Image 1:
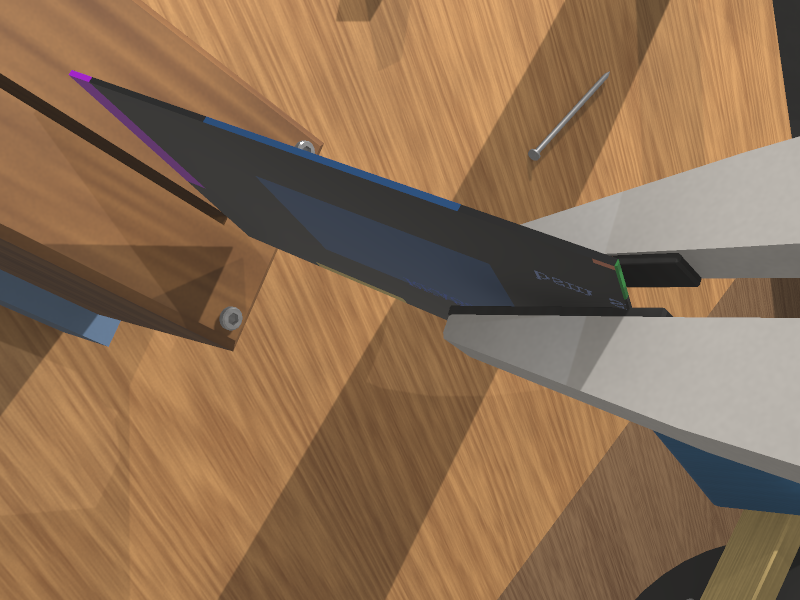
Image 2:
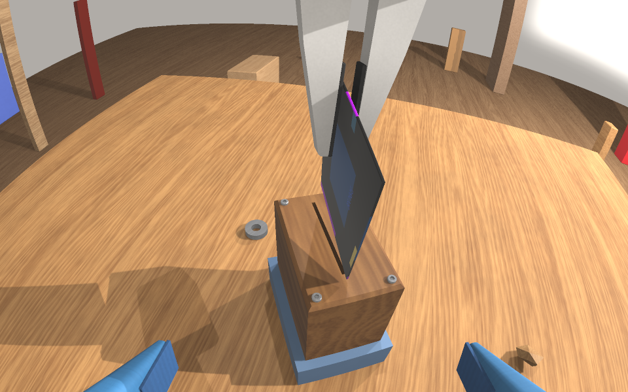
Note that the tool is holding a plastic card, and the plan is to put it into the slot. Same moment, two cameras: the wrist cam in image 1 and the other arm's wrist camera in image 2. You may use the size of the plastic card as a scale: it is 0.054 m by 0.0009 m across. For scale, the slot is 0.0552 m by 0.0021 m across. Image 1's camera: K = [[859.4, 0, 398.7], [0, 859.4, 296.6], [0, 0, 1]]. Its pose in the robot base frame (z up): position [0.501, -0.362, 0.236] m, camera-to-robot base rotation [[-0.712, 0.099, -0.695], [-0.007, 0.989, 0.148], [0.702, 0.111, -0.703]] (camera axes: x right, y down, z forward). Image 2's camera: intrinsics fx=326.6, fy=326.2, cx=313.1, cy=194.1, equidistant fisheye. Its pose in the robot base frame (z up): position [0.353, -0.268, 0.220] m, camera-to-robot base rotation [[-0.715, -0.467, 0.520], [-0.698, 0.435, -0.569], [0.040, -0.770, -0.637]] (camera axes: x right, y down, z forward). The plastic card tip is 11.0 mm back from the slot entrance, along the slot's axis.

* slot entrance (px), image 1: (109, 148)
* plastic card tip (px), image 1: (173, 165)
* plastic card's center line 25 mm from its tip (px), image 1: (281, 208)
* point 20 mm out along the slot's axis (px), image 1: (167, 146)
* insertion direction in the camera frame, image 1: [-0.70, -0.11, 0.70]
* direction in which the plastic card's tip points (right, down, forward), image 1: [-0.81, -0.34, 0.47]
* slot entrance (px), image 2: (327, 234)
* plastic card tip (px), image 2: (333, 229)
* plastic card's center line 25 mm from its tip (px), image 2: (337, 205)
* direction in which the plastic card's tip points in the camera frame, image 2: [-0.01, 0.51, 0.86]
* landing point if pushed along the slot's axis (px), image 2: (331, 243)
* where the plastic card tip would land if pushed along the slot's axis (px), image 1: (142, 165)
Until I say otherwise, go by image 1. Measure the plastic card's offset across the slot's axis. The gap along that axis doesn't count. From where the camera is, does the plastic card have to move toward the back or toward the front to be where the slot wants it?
front
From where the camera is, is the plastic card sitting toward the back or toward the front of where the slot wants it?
back
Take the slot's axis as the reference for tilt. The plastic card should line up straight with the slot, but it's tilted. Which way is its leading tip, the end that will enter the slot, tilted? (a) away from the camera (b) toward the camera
b
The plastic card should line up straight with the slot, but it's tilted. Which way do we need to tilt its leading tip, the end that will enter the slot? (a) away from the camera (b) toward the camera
a
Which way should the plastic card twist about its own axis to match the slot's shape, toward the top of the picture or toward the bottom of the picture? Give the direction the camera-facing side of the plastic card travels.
down
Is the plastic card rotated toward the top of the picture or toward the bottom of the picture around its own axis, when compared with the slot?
up
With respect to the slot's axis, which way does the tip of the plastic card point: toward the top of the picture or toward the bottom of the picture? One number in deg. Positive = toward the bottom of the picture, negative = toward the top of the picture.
-16
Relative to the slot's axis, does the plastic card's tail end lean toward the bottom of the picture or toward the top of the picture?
down
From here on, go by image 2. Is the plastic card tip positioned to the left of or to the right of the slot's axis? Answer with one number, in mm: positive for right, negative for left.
3.1
